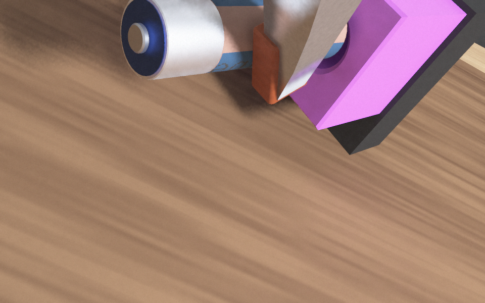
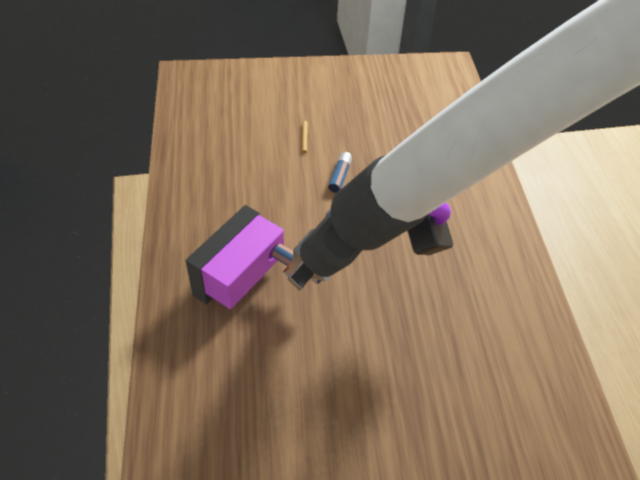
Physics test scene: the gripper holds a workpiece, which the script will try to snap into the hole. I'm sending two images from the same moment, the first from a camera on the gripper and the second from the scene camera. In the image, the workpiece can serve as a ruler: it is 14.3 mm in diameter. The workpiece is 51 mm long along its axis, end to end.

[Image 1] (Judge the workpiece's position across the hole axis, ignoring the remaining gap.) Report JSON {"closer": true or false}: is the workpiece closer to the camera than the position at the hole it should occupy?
{"closer": true}
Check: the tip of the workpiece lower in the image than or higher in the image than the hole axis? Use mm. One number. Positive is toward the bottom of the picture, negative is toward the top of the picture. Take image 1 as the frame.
-2.1
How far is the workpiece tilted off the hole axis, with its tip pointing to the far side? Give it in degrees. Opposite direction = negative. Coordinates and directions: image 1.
0
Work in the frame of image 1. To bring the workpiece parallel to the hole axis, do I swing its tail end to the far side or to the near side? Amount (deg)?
0°
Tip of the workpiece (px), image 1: (322, 27)
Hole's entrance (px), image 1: (318, 36)
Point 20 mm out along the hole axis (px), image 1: (261, 41)
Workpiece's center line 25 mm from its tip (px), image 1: (246, 32)
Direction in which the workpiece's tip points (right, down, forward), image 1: [0.71, -0.19, 0.67]
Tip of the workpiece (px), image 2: (276, 250)
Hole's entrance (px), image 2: (274, 252)
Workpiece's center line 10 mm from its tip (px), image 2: (285, 255)
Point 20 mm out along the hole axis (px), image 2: (292, 262)
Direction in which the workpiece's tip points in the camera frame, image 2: [-0.81, -0.47, 0.35]
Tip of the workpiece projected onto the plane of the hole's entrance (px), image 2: (274, 249)
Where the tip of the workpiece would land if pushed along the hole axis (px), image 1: (327, 27)
